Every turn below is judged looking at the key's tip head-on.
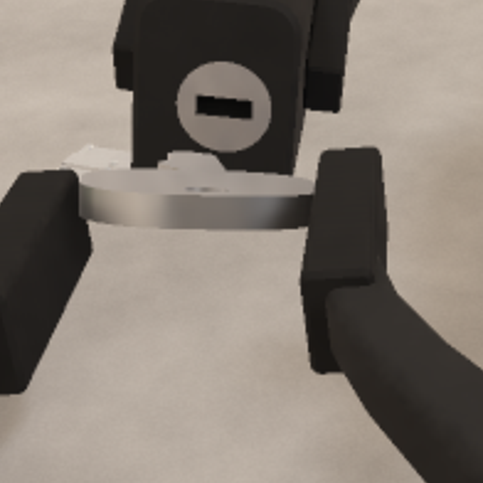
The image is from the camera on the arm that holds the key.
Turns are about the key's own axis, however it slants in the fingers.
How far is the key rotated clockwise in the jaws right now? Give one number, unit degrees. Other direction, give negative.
-7

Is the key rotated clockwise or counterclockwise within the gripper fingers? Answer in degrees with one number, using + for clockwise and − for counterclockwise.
-7

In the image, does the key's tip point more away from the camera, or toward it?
Away
